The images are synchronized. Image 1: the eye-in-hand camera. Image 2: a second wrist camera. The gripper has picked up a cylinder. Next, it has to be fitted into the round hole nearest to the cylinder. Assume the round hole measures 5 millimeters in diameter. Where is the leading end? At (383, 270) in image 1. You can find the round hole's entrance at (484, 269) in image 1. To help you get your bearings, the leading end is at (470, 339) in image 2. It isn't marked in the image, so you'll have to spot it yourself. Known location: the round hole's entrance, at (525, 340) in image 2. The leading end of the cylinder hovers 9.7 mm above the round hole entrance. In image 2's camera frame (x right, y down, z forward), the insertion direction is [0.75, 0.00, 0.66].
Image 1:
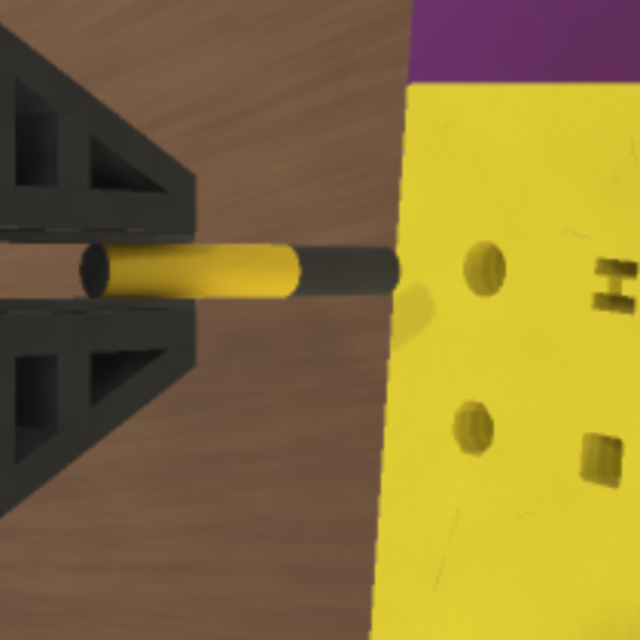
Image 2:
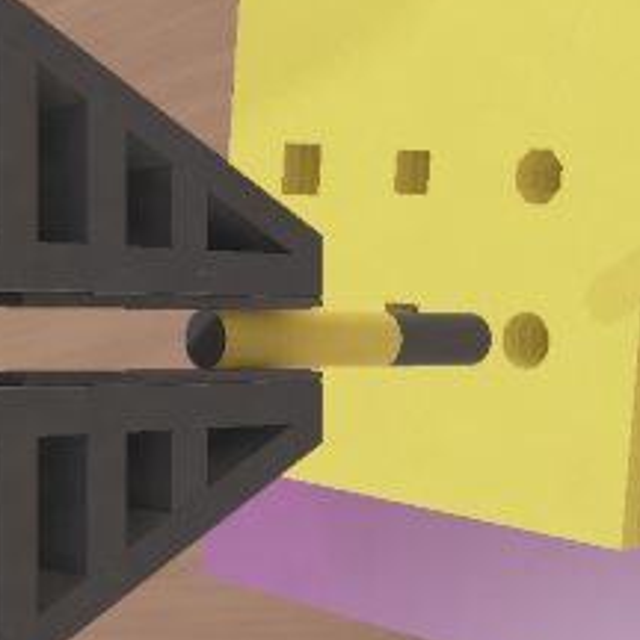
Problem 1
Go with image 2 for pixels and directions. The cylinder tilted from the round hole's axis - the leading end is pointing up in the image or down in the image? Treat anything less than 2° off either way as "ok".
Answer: ok

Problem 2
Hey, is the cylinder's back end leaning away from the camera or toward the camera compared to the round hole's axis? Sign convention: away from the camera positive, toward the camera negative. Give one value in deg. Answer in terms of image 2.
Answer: 0

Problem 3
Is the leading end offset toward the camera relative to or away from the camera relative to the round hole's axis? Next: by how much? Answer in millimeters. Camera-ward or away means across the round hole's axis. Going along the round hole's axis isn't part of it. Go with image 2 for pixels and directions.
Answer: 2.0 mm toward

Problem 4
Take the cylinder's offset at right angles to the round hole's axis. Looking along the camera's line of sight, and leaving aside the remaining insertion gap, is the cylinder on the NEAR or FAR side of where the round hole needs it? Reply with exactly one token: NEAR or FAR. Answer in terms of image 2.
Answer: NEAR
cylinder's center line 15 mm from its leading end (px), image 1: (241, 270)
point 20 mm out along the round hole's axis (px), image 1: (303, 269)
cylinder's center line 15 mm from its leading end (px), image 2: (341, 339)
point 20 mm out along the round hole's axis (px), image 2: (364, 341)
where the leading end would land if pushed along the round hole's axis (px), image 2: (544, 339)
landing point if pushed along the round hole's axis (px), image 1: (467, 270)

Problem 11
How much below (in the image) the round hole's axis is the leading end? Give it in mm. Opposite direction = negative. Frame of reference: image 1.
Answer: +0.1

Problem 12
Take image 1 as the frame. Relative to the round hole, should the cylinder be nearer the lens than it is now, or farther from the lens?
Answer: Nearer

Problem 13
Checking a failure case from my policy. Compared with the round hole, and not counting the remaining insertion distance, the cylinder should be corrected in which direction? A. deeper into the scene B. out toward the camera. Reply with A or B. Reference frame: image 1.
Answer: B
